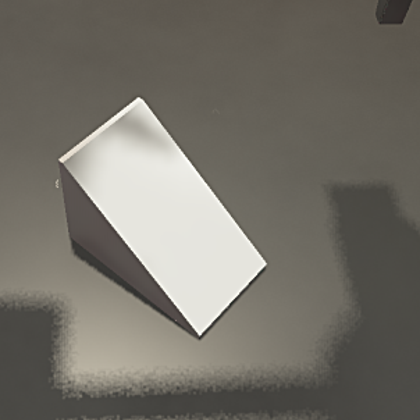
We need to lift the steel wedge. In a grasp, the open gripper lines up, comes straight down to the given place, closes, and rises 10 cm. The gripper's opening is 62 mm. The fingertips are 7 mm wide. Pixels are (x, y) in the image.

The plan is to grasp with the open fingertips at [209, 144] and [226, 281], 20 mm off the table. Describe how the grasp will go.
It slips out of the fingers as they lift.
